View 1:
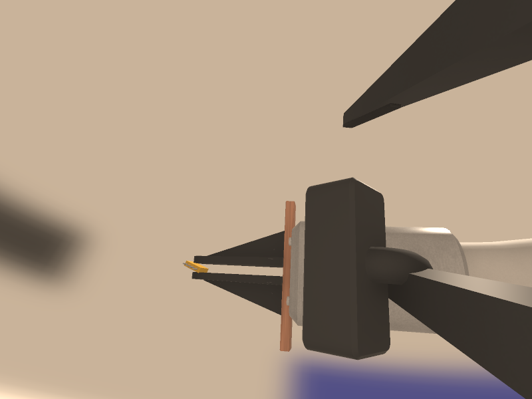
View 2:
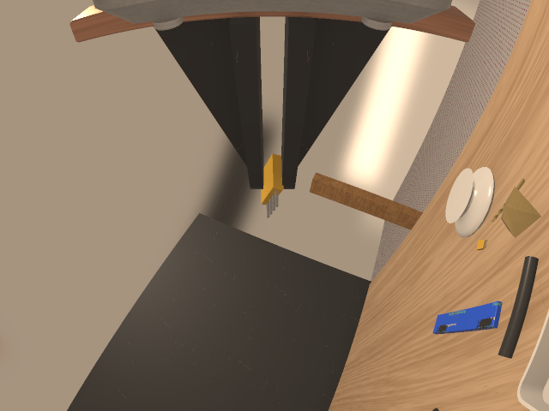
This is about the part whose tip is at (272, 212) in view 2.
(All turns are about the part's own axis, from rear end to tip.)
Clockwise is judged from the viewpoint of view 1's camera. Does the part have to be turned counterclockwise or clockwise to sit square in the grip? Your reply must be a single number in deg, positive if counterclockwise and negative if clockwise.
22
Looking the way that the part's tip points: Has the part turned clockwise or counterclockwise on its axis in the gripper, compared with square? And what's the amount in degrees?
22 degrees counterclockwise
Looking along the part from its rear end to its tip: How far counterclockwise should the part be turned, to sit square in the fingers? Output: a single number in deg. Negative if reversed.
-22
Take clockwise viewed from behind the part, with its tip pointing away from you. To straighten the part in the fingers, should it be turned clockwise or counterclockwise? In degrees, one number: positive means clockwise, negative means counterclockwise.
22
